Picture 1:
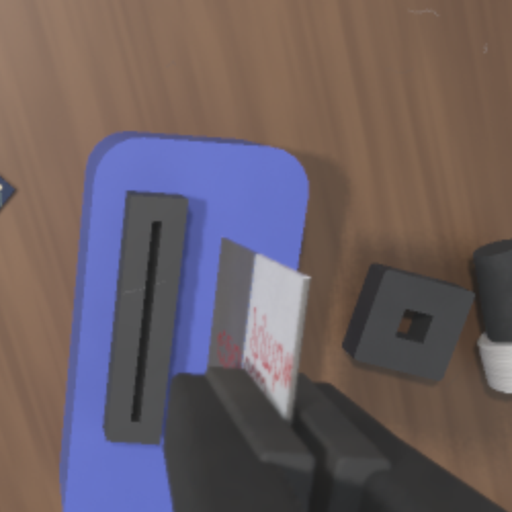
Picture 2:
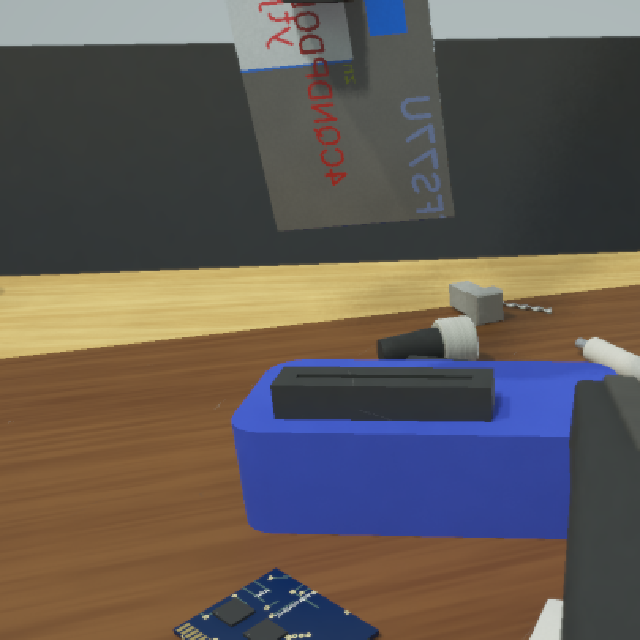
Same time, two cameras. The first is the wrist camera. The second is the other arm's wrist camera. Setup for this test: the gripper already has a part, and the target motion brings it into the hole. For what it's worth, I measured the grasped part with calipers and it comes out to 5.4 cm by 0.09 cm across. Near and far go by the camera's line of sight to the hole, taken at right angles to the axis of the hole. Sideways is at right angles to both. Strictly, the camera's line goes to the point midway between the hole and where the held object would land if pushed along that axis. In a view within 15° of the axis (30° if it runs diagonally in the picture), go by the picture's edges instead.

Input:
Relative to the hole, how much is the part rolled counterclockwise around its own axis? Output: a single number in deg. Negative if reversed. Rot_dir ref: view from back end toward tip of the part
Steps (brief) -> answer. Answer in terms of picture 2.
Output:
Across its tip, its midline runs from x=282, y=230 to x=450, y=217
Matched to the hole, that would run from x=282, y=230 to x=450, y=217
So it's rolled about 0°
Final answer: 0
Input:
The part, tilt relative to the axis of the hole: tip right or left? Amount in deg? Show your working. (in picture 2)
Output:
Tip at x=365, y=224
50 mm back along its center line: x=334, y=46
If it were straight, that would be at x=352, y=44
The difference has a component of 17.6 px left
At about 3.7 px/mm, that's 17.6 / 3.7 = 4.8 mm
Its back end leans asin(4.8 / 50) = 6° that way, so its tip points right
Final answer: Right, 6 degrees
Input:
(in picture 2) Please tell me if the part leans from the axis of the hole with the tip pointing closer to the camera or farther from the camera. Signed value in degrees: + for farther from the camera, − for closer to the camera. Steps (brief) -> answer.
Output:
If it were straight, the part would be seen about 77° from end-on
It's seen about 74° from end-on
Its back end leans 77 - 74 = 3° closer to the camera, so its tip points farther from the camera
Final answer: 3
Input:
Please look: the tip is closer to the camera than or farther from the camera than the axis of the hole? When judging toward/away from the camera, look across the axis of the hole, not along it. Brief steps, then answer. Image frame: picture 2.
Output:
Picture 2: tip at x=365, y=224, hole at x=384, y=376
Picture 1: tip at x=209, y=358, hole at x=145, y=324
Let g be the gap along the axis, d the offset away from picture 2's camera, and s the offset to the right in picture 2
s ≈ -2.3 mm
In picture 2 it looks 46.2 mm out along the axis: 0.92 g + 0.4 d = 46.2
In picture 1 it looks 9.2 mm across the axis (right is positive): 0.94 d - 0.35 s = 9.2
Solving: g = 46.3 mm, d = 8.9 mm
Final answer: Farther
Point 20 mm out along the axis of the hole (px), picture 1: x=155, y=343
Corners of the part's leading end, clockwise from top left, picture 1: x=220, y=243, x=224, y=243, x=199, y=468, x=195, y=468
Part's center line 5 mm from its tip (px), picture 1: x=212, y=362
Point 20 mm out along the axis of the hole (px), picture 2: x=380, y=316
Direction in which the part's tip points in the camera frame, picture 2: [0.10, 0.88, 0.46]
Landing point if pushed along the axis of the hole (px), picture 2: x=376, y=366
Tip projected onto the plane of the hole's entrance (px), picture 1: x=178, y=312
